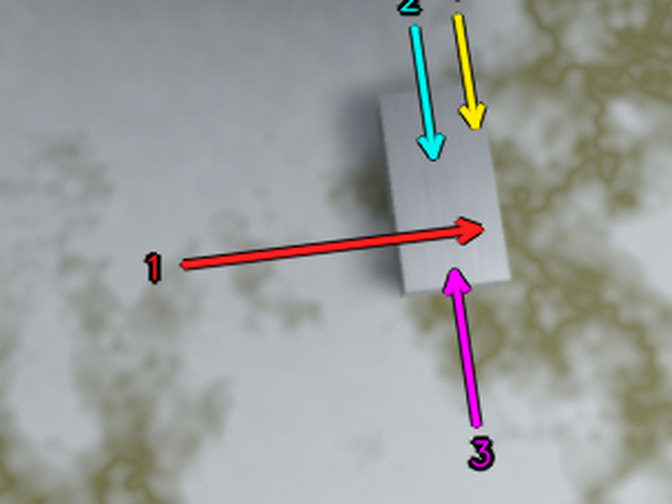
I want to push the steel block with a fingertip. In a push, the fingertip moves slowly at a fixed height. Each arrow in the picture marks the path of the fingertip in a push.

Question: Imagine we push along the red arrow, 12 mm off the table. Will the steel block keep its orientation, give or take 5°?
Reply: No

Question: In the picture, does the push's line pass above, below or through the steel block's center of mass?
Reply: Below it

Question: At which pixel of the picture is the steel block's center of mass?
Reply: [439, 192]

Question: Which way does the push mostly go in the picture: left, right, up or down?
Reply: right
